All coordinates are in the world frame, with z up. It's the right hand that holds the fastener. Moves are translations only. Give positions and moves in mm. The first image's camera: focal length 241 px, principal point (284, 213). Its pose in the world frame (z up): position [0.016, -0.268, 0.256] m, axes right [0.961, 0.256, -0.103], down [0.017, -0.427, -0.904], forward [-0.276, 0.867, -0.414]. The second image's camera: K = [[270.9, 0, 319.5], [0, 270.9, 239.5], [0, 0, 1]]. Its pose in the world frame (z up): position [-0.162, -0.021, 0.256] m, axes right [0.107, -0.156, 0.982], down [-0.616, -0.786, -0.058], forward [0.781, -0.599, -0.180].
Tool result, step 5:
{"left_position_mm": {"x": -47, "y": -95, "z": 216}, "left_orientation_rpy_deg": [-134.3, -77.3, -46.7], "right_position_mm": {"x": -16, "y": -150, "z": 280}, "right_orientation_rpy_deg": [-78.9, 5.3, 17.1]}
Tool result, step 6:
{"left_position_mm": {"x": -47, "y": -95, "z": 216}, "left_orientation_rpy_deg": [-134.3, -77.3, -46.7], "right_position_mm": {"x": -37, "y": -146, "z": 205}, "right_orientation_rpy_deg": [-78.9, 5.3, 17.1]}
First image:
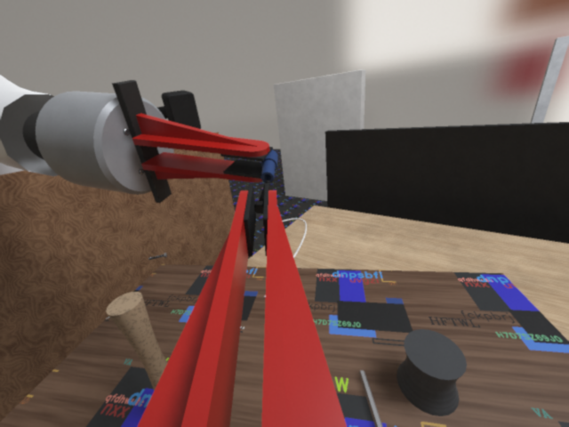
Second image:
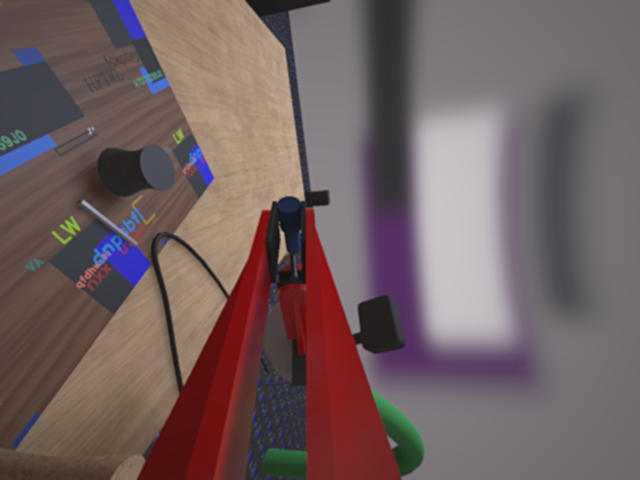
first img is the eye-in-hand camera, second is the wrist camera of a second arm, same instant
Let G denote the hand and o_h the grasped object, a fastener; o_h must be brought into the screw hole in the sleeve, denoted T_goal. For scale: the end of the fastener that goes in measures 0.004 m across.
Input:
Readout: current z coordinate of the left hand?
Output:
216

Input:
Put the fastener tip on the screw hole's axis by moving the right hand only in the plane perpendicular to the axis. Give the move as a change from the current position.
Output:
{"x": -1, "y": 0, "z": 1}

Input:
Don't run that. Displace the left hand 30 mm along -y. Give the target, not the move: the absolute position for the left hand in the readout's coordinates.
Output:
{"x": -47, "y": -125, "z": 216}
